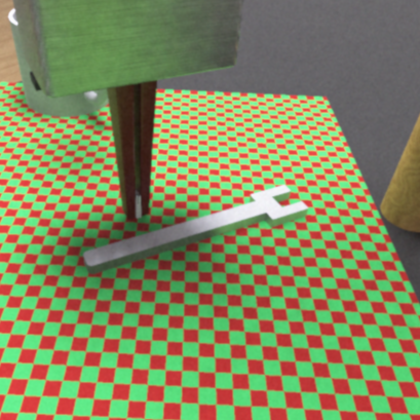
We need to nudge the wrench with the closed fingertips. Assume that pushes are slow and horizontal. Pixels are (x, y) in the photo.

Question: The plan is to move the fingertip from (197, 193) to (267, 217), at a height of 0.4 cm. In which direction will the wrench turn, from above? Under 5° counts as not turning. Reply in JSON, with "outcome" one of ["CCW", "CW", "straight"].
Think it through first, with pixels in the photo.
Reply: In the photo, it goes mostly right.
The center of mass is at (209, 226).
The push's line passes above the center of mass.
Pushing right, above the center of mass, turns it clockwise.
Answer: {"outcome": "CW"}
